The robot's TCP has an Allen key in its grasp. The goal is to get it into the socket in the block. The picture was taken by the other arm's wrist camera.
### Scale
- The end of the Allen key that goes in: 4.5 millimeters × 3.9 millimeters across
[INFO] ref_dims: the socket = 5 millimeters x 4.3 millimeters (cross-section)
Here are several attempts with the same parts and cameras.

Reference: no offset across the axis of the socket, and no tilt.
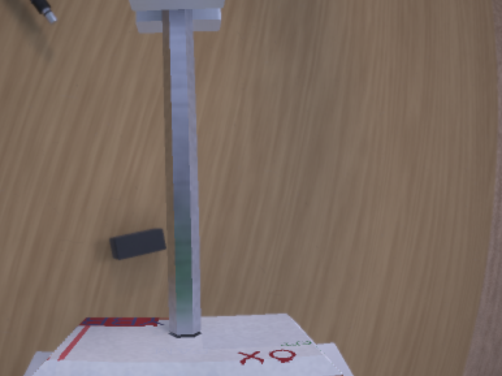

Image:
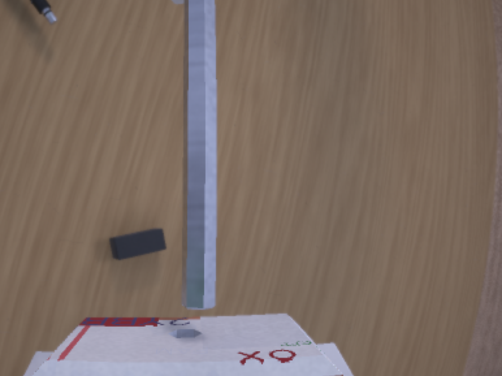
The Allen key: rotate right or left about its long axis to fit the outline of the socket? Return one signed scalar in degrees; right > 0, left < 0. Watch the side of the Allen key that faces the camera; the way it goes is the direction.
+13.3
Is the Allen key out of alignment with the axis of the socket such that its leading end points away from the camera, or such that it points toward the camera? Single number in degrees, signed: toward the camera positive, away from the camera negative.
+1.9

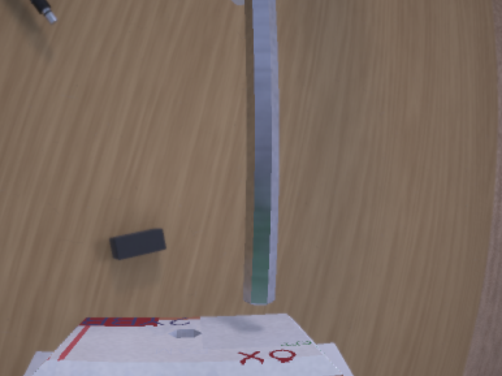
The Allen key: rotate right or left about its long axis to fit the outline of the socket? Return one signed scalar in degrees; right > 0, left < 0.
+7.9
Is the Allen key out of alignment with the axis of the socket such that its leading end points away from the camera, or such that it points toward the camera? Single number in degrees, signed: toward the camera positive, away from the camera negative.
-2.8

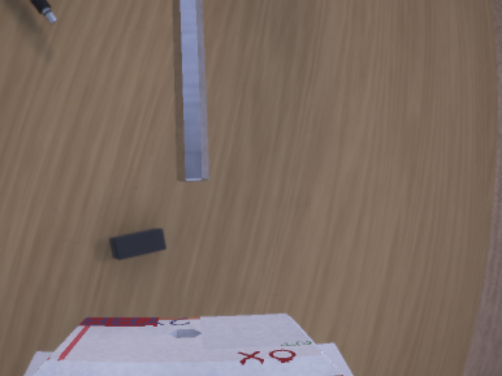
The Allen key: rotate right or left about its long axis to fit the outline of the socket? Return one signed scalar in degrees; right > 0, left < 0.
-2.0
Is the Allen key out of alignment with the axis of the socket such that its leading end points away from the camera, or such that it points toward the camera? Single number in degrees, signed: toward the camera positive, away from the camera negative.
0.0
